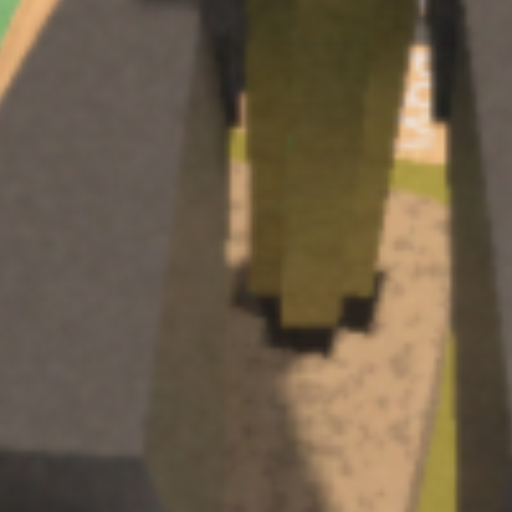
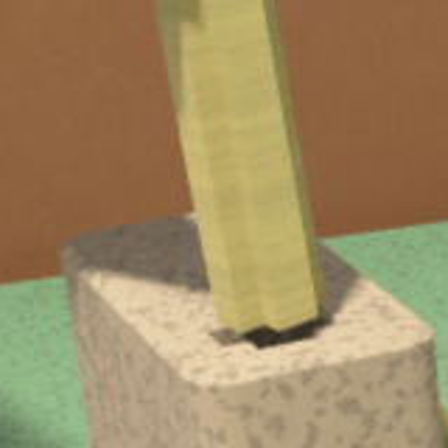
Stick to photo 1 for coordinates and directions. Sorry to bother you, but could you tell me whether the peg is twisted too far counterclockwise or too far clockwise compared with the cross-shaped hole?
Counterclockwise

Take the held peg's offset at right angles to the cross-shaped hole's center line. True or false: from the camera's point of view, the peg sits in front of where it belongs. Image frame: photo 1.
False

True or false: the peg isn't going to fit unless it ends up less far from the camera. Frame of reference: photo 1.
True

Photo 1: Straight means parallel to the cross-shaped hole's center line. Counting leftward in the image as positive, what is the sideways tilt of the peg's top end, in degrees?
-4°
